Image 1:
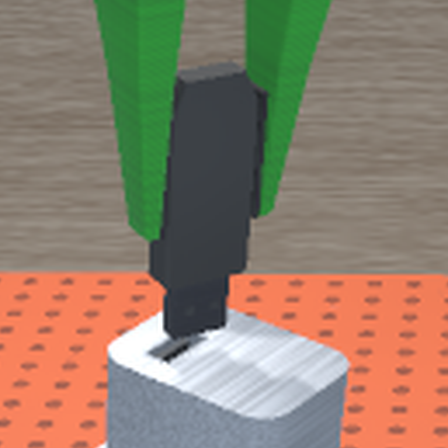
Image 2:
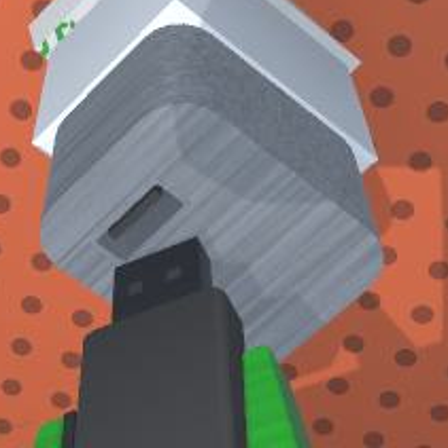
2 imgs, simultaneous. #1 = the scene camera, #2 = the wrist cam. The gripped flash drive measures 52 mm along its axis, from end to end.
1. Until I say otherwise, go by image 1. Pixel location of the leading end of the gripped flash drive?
(194, 329)

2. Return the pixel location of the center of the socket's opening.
(176, 345)

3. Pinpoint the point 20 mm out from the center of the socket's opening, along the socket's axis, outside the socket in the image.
(181, 253)

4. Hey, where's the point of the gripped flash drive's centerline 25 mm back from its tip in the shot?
(201, 210)

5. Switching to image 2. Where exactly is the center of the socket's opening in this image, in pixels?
(139, 222)

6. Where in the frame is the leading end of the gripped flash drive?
(162, 263)

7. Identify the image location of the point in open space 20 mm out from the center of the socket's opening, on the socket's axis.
(136, 330)

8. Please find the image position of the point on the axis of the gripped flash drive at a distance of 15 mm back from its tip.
(162, 348)

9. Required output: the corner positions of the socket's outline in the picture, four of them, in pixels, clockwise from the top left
(94, 241), (156, 183), (185, 204), (123, 261)

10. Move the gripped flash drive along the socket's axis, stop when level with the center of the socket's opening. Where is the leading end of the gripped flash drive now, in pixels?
(162, 238)

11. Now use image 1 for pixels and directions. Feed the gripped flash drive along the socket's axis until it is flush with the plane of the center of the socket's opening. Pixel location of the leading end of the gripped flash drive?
(193, 352)

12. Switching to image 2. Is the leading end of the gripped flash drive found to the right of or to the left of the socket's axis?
right

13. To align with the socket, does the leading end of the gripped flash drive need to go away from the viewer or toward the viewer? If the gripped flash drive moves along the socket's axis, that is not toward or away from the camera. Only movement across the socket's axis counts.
toward

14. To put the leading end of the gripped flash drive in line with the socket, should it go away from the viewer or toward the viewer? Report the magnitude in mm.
3 mm toward

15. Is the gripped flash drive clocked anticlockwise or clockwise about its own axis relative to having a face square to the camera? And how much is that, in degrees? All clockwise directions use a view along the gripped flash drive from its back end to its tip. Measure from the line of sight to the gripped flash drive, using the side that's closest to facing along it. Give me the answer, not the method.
25.1° anticlockwise

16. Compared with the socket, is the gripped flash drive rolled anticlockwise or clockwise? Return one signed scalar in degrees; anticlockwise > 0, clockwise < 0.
-23.4

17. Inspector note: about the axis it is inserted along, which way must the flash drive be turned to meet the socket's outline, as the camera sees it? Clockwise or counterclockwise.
counterclockwise
